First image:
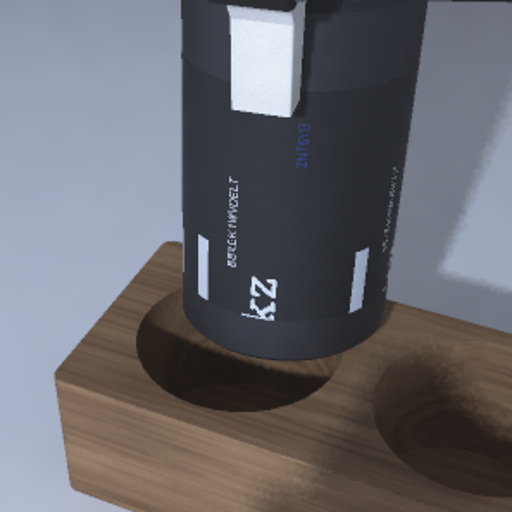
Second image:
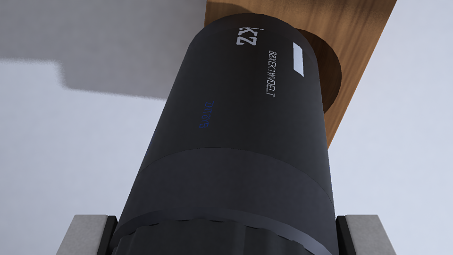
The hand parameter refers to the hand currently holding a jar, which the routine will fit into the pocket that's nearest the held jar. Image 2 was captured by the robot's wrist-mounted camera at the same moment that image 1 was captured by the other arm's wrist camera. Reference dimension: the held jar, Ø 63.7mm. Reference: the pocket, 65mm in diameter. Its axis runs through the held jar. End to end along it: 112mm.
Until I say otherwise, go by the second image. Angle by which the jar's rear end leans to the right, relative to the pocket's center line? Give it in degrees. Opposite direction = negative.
-8
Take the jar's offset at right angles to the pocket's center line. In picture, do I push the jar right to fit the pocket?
Yes
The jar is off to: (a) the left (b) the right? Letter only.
a
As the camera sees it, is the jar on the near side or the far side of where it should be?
the near side
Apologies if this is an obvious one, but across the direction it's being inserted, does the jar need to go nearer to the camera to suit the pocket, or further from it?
further
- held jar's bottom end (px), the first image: (282, 308)
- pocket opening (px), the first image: (239, 339)
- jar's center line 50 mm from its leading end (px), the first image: (292, 157)
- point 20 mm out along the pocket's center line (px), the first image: (241, 288)
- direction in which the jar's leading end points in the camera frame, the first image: [-0.01, 0.77, 0.64]
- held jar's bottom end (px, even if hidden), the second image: (249, 74)
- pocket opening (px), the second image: (276, 87)
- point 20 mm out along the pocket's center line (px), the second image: (281, 111)
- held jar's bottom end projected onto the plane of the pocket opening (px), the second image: (249, 69)
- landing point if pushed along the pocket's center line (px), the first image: (281, 318)
